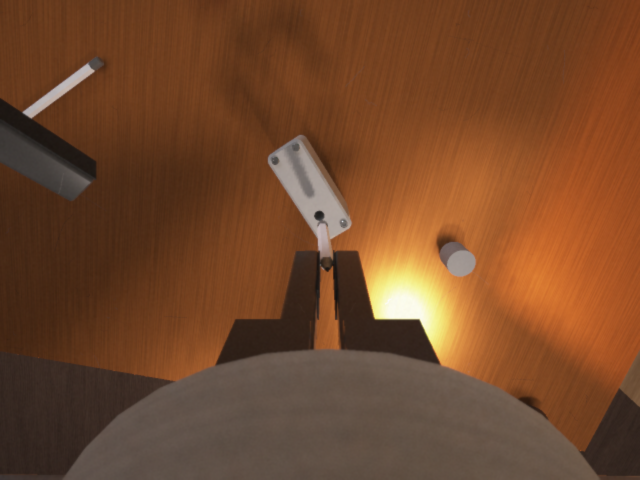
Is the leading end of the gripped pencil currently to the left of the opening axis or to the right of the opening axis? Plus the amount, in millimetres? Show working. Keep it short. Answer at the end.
Leading end at [322, 225], opening at [319, 215]
Gap along the axis ≈ 19.1 mm
Pushed straight in, it lands at [322, 217]
Its miss has a component of 3.3 px right
Scale that way ≈ 1.38 px/mm
Offset = 3.3 / 1.38 = 2.4 mm
Answer: Right, 2.4 mm
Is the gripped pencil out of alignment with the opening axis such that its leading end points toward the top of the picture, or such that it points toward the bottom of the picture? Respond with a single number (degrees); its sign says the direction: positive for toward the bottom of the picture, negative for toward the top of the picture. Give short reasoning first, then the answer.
Leading end at [322, 225]
50 mm back along its center line: [324, 244]
If it were straight, that would be at [321, 249]
The difference has a component of 4.9 px toward the top of the picture
At about 1.71 px/mm, that's 4.9 / 1.71 = 2.9 mm
Its back end leans asin(2.9 / 50) = 3° that way, so its leading end points toward the bottom of the picture
Answer: 3
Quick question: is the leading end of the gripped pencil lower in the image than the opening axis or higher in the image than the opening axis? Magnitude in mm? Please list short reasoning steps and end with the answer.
Leading end at [322, 225], opening at [319, 215]
Gap along the axis ≈ 19.1 mm
Pushed straight in, it lands at [322, 217]
Its miss has a component of 2.1 px toward the bottom of the picture
Scale that way ≈ 1.33 px/mm
Offset = 2.1 / 1.33 = 1.6 mm
Answer: Lower, 1.6 mm
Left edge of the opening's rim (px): [314, 215]
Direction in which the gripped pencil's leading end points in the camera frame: [-0.02, -0.26, 0.97]
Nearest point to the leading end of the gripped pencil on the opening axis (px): [318, 222]
